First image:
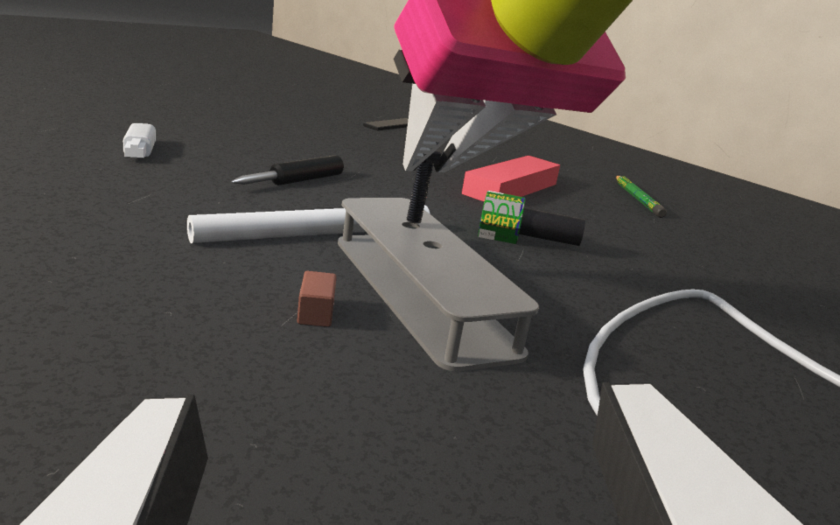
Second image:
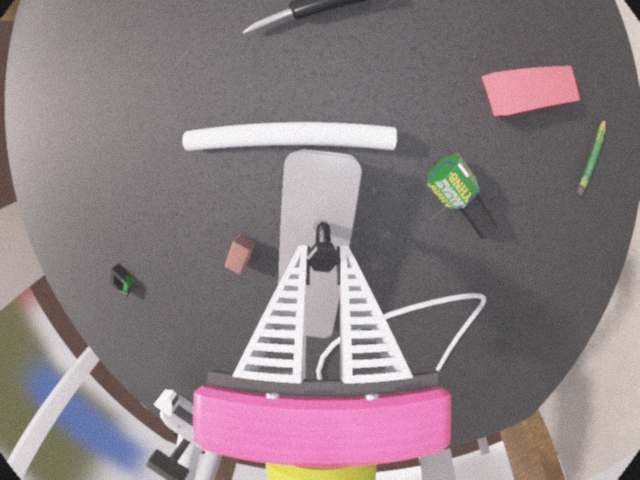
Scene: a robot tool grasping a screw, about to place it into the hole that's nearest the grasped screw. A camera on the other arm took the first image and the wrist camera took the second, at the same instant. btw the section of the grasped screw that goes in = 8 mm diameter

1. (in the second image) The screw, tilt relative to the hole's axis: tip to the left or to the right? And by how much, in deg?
Left, 4°
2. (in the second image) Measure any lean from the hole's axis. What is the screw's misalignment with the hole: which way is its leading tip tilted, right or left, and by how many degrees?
Left, 4 degrees
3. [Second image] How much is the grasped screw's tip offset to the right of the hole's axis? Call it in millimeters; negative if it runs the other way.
1.3
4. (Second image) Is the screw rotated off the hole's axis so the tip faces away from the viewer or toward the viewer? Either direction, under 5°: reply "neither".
neither
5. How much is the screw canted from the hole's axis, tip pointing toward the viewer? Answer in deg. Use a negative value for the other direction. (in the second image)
0
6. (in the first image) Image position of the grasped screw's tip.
(413,220)
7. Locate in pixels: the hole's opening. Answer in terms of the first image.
(410,225)
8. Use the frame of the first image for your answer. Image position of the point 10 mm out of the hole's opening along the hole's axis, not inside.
(413,206)
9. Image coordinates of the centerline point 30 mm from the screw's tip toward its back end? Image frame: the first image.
(425,163)
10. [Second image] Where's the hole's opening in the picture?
(321,226)
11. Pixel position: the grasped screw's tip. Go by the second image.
(323,227)
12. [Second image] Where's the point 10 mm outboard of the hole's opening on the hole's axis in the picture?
(320,232)
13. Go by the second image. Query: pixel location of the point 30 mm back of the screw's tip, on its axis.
(323,252)
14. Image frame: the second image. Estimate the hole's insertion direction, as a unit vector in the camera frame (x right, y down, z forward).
[0.08, -0.40, 0.91]
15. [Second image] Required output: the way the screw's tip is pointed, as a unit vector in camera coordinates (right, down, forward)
[0.02, -0.41, 0.91]
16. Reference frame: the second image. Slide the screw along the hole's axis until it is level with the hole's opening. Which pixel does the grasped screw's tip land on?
(323,226)
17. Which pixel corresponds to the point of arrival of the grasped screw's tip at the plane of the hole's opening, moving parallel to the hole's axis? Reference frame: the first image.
(413,225)
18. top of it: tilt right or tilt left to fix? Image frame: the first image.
left
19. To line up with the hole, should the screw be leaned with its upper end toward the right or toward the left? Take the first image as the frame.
Its upper end should be leaned toward the left.
